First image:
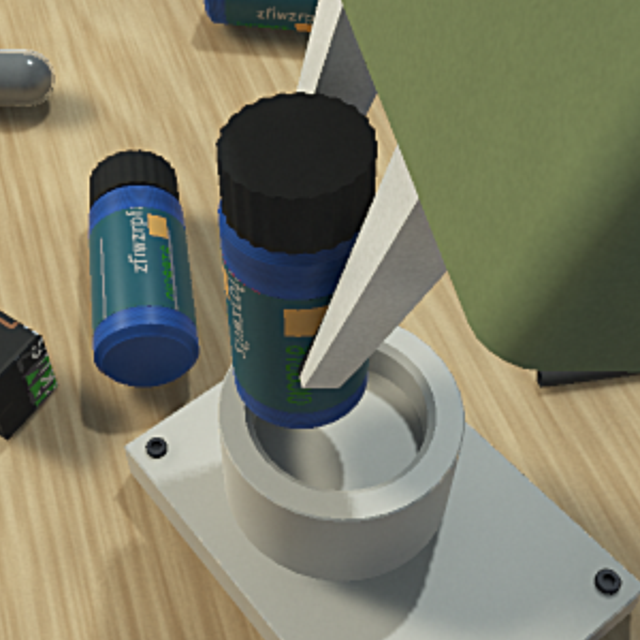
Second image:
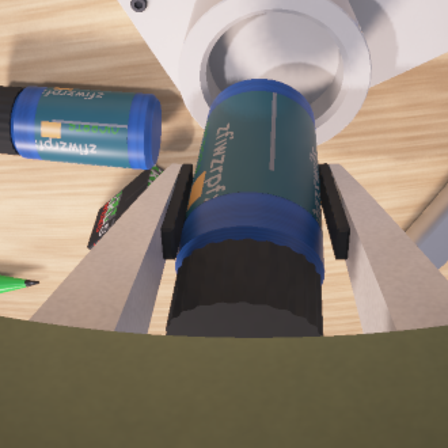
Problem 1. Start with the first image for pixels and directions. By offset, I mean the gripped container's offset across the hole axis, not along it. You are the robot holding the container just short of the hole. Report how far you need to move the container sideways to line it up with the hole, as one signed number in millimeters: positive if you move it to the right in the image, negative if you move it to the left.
+7.8 mm

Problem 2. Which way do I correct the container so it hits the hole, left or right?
right

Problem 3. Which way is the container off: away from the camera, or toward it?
away

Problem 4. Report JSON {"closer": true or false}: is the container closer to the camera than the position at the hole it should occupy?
{"closer": false}

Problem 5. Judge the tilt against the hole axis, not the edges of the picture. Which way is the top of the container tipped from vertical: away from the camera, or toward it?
away
